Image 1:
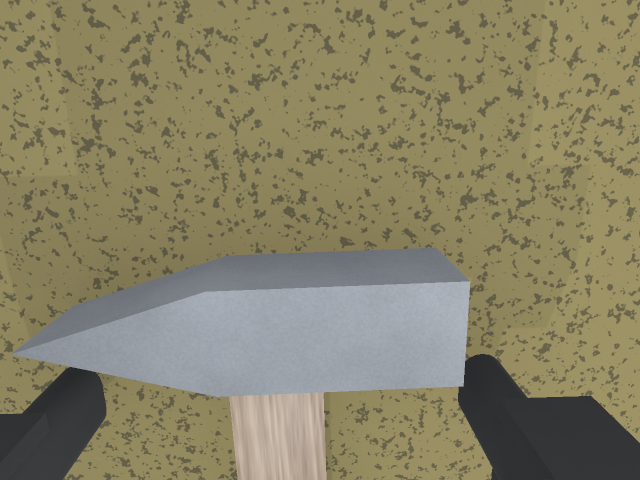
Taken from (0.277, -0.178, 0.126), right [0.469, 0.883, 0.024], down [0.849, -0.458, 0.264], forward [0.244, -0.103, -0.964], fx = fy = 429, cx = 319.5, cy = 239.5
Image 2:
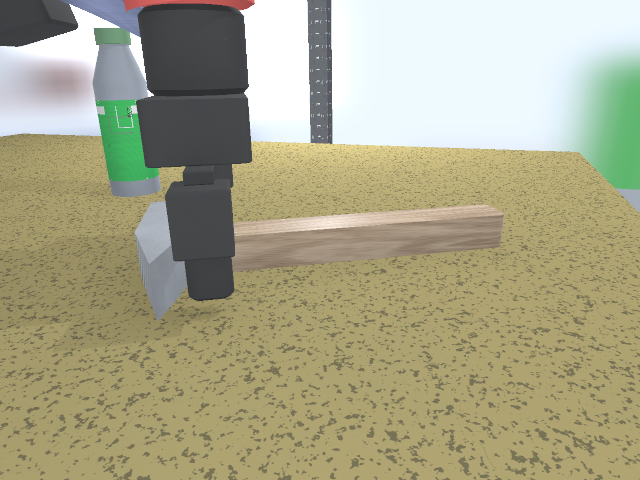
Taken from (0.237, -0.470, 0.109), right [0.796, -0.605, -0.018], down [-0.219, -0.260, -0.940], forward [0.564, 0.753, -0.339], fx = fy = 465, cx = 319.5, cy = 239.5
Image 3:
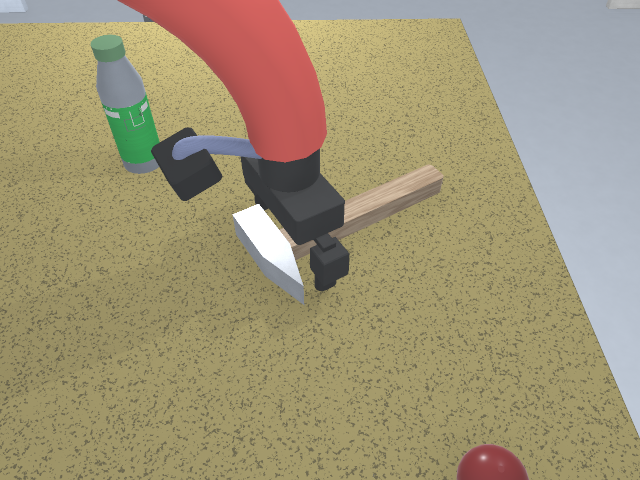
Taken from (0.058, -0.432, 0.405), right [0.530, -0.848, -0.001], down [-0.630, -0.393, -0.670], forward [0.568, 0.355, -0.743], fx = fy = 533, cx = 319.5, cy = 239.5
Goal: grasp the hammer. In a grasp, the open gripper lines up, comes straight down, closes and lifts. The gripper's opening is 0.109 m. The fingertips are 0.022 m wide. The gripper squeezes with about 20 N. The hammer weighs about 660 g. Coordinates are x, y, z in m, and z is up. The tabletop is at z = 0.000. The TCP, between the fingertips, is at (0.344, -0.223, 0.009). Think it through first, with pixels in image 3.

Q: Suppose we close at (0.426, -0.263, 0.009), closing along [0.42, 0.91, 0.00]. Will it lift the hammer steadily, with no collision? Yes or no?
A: Open fingertips: (340, 180) and (401, 240)
Their height above the table: 0.009 m
Way in: clear.
The fingers overlap it by 0.013 m from their tips.
Width at the pads: 0.025 m
Once gripped, the pads press on it head-on.
Weight: about 660 g
Center of mass: (278, 243), 0.107 m horizontally from the middle of where it's gripped
That's more twist than the pads can resist.
Answer: No
